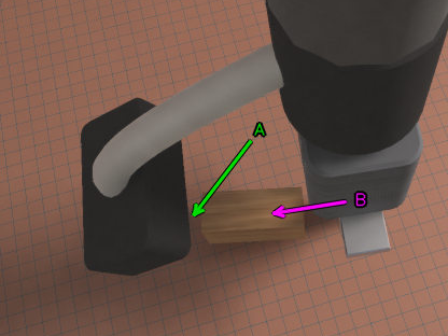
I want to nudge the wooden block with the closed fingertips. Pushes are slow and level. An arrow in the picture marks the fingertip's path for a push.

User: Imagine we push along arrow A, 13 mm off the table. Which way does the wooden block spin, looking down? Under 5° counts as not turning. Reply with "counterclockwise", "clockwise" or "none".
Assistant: counterclockwise

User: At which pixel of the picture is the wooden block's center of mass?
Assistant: [254, 215]

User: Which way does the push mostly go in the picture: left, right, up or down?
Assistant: down
